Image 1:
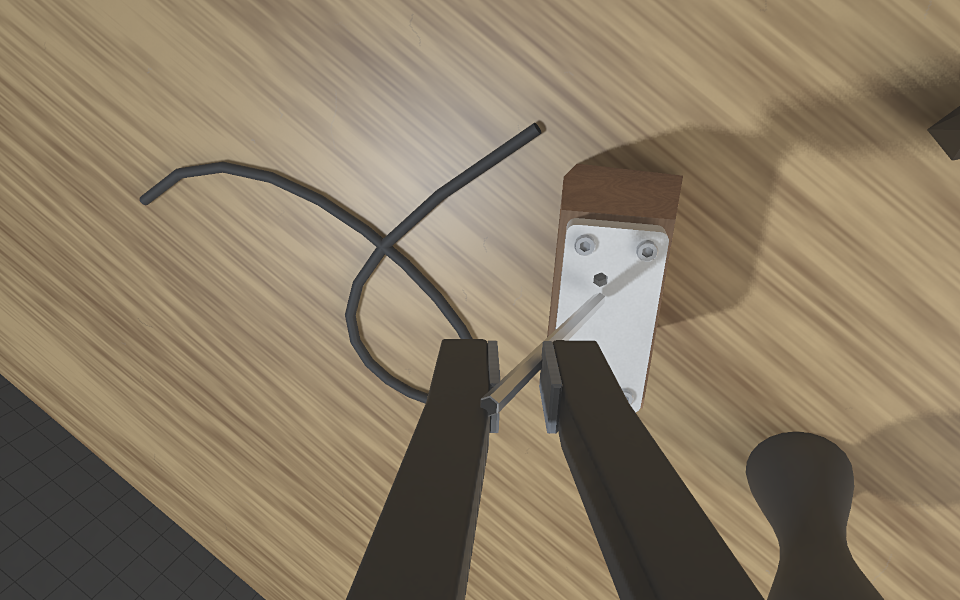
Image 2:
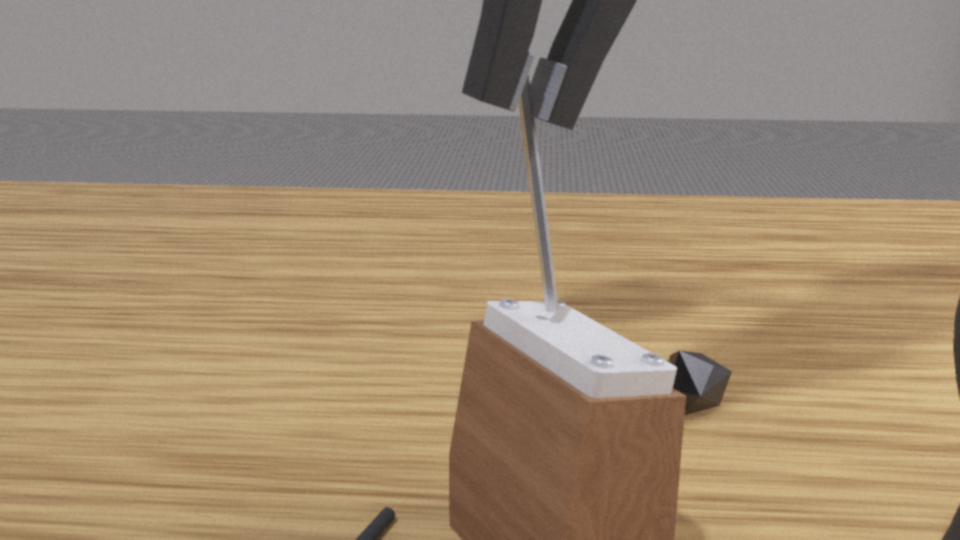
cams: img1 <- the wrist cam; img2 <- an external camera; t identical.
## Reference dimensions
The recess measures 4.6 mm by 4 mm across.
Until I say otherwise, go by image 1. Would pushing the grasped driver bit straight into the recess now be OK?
No. Tilt the grasped driver bit's back end 14 degrees right and 11 degrees farther from the camera, pivoting on its tip. Move the grasped driver bit 1 mm right and 4 mm closer to the camera. Then slide it straight in.
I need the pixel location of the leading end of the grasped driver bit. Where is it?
(599, 298)
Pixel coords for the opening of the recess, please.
(600, 279)
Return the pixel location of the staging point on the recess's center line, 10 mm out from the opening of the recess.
(601, 292)
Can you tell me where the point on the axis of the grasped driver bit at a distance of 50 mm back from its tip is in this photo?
(546, 349)
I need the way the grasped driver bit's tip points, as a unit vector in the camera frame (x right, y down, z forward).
[0.39, -0.21, 0.90]
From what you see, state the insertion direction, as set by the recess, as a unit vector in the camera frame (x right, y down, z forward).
[0.13, -0.37, 0.92]
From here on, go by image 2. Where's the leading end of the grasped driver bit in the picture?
(552, 310)
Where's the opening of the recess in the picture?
(541, 317)
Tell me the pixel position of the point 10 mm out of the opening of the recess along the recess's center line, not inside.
(548, 285)
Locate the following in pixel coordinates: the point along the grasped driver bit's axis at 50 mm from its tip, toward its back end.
(530, 139)
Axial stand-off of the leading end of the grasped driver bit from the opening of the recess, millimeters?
4 mm
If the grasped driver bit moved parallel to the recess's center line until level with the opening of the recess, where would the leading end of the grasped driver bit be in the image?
(550, 322)
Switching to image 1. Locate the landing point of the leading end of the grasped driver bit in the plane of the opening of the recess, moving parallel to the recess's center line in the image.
(598, 293)
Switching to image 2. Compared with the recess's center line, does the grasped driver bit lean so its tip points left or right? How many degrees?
right, 17 degrees
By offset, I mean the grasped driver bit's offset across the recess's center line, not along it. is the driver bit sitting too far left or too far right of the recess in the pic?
too far right
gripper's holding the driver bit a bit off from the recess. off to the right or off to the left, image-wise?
to the right
